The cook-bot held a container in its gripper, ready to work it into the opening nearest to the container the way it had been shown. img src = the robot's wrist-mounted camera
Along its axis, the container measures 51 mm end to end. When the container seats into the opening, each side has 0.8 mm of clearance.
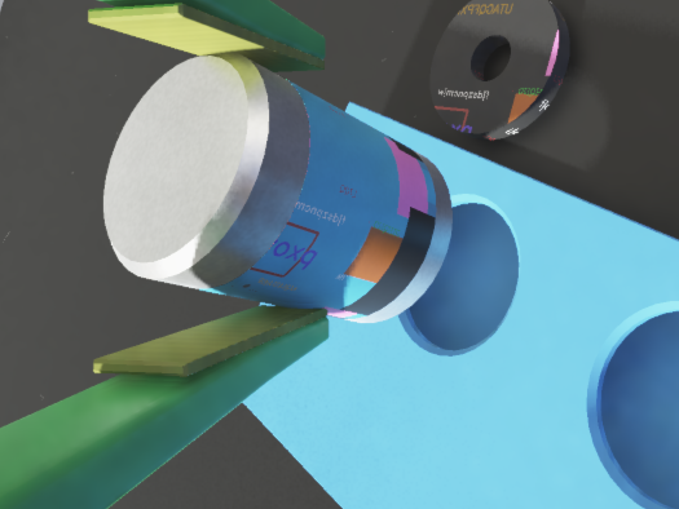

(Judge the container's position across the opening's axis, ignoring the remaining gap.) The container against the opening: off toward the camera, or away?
toward the camera
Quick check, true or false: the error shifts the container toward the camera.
True
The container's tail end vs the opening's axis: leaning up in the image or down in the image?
Up
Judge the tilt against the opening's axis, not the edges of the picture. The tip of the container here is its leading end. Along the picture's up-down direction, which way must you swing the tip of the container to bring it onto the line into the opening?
Upward
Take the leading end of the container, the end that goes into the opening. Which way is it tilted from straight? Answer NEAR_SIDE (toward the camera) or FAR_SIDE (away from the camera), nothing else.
FAR_SIDE
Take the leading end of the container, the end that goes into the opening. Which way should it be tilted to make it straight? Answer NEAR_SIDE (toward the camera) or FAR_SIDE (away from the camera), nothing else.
NEAR_SIDE
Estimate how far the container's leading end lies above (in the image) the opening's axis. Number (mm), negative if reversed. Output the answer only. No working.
+4.4
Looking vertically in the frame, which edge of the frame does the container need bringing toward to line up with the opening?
The bottom edge
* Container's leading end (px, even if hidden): (384, 235)
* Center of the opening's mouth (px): (453, 272)
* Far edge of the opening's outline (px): (401, 258)
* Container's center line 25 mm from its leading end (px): (297, 202)
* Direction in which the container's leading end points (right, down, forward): [0.50, 0.29, 0.81]
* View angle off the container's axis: 43°
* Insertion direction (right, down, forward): [0.57, 0.25, 0.78]
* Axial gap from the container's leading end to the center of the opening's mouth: 35.7 mm
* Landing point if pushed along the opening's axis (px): (485, 263)
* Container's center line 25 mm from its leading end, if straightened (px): (288, 208)
